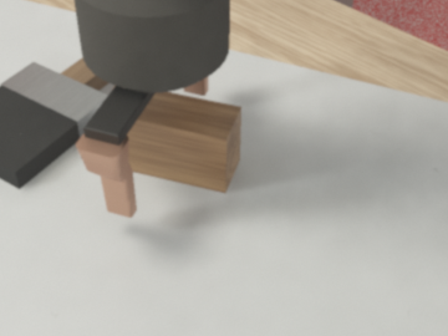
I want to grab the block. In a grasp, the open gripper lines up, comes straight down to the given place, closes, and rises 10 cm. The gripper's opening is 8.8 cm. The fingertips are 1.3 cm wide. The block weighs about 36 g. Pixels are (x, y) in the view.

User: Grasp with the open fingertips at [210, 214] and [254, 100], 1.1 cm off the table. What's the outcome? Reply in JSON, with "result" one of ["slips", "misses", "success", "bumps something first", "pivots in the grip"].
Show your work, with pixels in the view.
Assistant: Way in: clear.
The fingers overlap it by 2.5 cm from their tips.
Width at the pads: 2.5 cm
Once gripped, the pads press on it head-on.
Weight: about 36 g
Center of mass: [171, 136], 3.1 cm horizontally from the middle of where it's gripped
The pads can hold that.
Answer: {"result": "success"}
